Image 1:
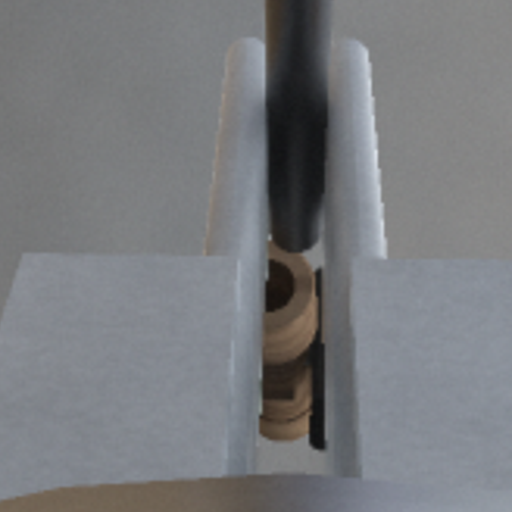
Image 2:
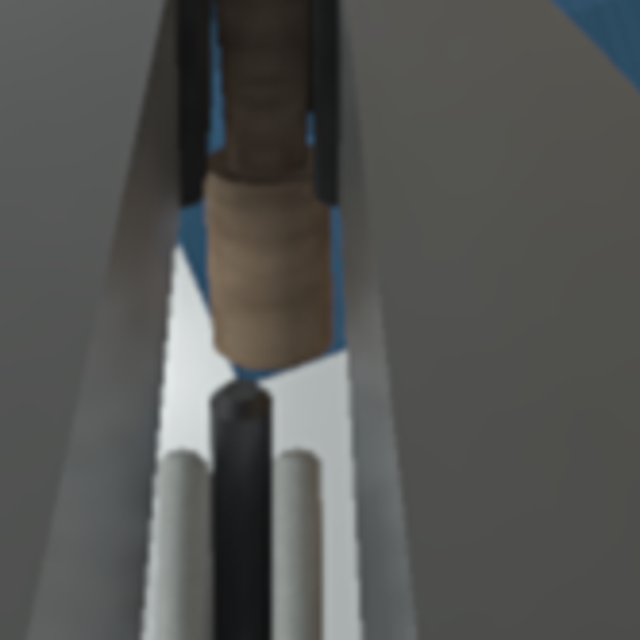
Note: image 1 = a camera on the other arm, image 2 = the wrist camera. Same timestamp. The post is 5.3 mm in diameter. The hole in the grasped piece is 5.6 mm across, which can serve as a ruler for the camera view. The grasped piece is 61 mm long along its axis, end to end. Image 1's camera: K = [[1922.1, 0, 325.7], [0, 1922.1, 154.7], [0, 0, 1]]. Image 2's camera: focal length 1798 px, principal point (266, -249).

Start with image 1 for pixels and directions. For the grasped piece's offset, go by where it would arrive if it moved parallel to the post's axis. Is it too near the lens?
Yes
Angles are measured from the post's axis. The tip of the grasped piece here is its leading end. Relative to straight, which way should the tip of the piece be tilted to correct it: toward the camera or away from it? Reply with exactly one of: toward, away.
away
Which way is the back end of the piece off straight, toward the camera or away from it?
Away from the camera, by 7°.
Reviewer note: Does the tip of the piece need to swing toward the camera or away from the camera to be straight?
The tip needs to swing 7° away from the camera.
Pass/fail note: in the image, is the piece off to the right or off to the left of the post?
Off to the left
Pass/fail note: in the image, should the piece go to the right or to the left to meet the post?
To the right
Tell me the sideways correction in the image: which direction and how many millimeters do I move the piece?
Right, 2.7 mm
